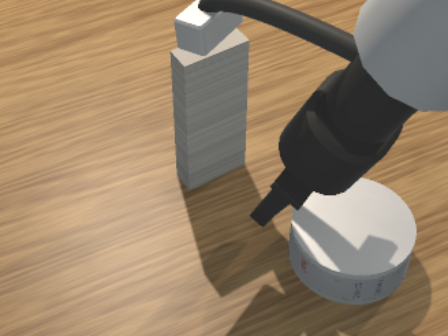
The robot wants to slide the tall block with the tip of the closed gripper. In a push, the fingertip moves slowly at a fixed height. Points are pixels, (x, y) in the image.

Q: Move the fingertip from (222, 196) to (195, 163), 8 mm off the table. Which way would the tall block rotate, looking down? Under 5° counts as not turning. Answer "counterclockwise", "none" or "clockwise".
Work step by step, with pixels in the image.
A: In the image, it goes mostly up.
The center of mass is at (210, 112). Projected to the push's height, it's at (211, 162).
The push's line passes left of the center of mass.
Pushing up, left of the center of mass, turns it clockwise.
Answer: clockwise
